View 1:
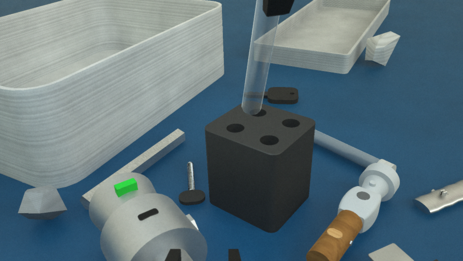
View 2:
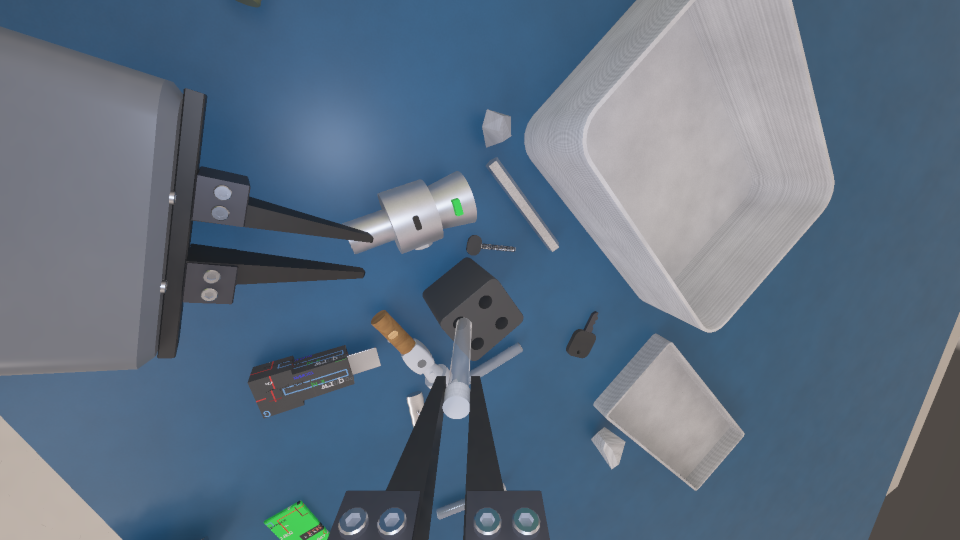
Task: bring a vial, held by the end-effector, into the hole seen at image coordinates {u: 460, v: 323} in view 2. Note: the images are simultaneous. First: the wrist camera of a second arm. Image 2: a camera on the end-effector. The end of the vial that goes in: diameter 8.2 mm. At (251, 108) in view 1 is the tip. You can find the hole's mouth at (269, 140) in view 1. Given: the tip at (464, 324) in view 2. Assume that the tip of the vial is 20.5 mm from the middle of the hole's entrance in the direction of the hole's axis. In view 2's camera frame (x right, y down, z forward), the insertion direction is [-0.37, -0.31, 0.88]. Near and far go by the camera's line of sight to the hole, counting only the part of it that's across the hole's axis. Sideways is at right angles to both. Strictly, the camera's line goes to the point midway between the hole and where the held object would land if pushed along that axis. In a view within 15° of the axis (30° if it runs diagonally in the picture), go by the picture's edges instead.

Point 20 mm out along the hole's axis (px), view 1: (270, 100)
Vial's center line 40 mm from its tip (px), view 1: (264, 29)
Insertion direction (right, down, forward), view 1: [0.03, 0.86, 0.50]
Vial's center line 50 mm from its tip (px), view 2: (458, 382)
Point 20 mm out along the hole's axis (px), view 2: (471, 339)
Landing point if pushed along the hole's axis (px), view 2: (452, 308)
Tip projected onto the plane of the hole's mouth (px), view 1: (251, 149)
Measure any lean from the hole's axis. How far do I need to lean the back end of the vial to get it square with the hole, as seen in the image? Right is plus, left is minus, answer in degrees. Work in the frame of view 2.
18°
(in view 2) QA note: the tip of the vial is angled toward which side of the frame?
Right
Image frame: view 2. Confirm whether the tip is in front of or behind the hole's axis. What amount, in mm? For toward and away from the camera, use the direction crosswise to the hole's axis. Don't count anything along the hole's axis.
In front, 11.4 mm
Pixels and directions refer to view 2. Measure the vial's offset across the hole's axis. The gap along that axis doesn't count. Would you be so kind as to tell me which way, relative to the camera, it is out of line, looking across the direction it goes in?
Toward the camera
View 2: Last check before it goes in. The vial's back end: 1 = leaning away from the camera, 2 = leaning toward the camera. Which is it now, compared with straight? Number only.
2
